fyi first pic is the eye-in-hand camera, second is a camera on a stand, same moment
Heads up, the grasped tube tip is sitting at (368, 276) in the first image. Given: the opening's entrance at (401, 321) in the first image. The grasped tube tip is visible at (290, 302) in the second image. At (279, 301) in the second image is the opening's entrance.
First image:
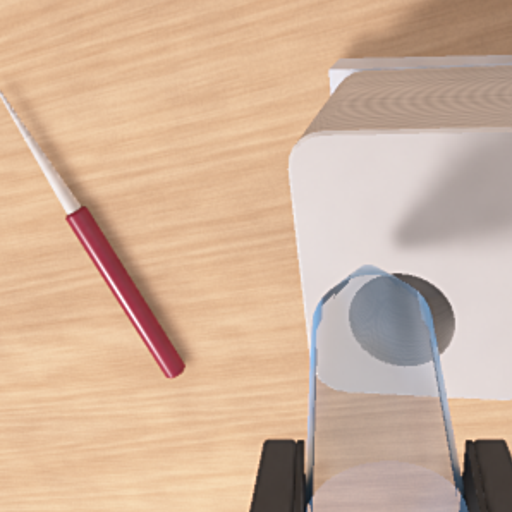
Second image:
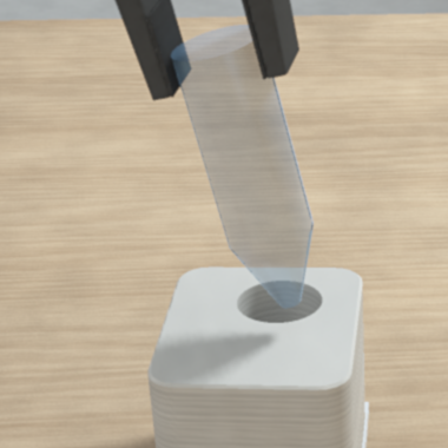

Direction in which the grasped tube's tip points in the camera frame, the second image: [0.27, 0.84, 0.48]
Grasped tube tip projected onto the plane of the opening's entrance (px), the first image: (375, 258)
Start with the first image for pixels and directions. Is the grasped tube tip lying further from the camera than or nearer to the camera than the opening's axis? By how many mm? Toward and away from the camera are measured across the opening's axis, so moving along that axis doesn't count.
13.7 mm nearer
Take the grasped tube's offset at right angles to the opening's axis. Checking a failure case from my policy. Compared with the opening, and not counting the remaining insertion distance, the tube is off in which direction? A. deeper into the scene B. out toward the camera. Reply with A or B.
B
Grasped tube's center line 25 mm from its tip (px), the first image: (372, 336)
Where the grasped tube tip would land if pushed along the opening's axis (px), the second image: (291, 329)
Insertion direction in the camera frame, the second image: [0.07, 0.84, 0.54]
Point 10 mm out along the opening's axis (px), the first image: (394, 343)
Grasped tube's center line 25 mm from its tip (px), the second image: (267, 223)
